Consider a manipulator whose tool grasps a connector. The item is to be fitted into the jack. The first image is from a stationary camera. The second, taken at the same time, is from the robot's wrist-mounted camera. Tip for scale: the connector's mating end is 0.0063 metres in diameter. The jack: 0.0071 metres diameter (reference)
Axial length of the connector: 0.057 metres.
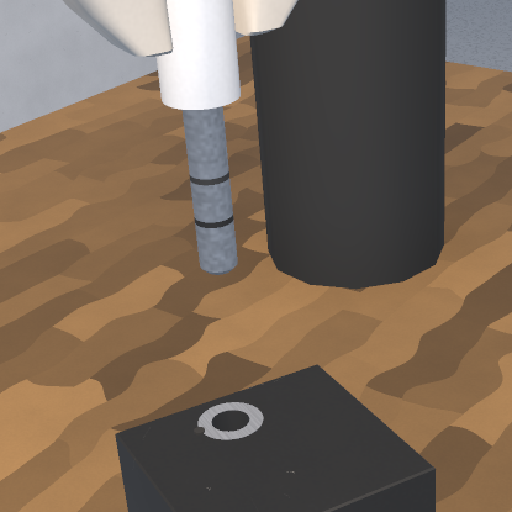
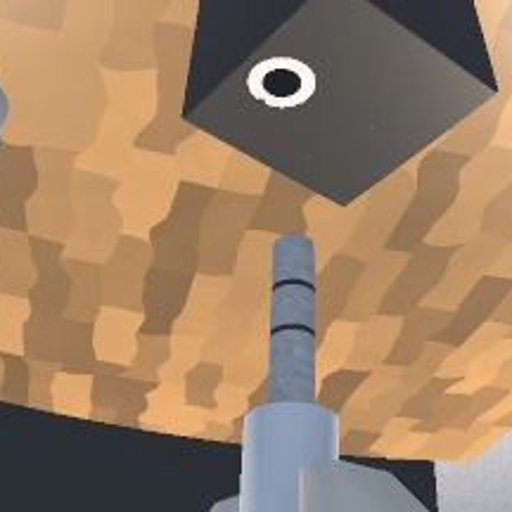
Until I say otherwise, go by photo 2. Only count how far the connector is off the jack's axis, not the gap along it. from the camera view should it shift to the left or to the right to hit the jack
to the left
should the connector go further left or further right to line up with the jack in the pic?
further left
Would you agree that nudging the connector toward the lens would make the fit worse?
No
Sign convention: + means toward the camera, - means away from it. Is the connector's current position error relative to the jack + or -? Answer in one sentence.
The error is -.
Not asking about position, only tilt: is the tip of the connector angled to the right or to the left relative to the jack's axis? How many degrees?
0.0 degrees
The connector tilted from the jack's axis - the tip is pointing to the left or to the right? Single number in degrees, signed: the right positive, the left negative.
0.0
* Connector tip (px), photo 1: [219, 268]
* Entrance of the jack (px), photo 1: [230, 420]
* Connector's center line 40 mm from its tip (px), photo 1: [194, 32]
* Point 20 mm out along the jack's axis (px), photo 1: [220, 327]
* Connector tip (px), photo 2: [293, 241]
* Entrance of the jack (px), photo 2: [281, 82]
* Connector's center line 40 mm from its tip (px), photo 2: [289, 490]
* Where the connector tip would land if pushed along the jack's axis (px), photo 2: [294, 93]
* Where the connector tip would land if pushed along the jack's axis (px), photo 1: [236, 430]
